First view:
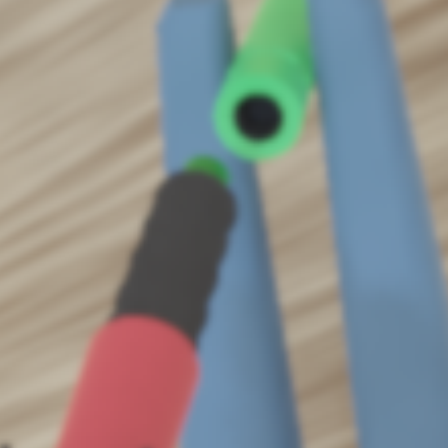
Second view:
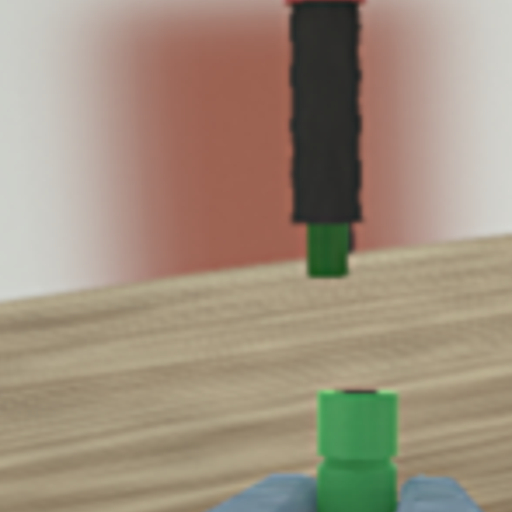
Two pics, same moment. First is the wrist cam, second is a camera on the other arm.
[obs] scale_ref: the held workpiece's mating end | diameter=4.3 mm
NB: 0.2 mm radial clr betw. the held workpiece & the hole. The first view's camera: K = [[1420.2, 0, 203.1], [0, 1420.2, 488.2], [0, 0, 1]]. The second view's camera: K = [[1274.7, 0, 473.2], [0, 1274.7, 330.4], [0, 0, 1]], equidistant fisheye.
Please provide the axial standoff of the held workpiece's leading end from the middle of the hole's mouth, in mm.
11.5 mm

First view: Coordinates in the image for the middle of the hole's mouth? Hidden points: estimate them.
[258, 117]

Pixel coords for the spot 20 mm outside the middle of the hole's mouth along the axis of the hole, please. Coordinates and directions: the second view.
[361, 193]

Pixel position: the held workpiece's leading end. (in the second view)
[328, 276]

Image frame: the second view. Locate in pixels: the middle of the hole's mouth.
[358, 391]

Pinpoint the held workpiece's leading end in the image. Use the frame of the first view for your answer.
[206, 175]

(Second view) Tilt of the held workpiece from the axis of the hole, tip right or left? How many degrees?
Right, 2.0°

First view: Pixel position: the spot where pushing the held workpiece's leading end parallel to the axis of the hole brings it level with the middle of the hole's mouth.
[225, 127]

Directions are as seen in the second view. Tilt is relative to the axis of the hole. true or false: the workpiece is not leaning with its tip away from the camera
false

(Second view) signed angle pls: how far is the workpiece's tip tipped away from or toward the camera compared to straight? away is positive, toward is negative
+6.8°

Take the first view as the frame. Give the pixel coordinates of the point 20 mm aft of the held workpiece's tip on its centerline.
[162, 307]

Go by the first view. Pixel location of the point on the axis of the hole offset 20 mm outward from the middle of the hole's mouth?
[225, 205]

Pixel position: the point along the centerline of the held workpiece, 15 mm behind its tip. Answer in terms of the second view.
[325, 127]

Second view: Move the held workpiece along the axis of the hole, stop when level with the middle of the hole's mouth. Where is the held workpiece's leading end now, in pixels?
[326, 391]

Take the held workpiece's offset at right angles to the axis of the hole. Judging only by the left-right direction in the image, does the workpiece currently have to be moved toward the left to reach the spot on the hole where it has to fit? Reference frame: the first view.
No

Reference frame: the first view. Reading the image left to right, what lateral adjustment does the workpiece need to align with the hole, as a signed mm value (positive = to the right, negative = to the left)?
+2.5 mm
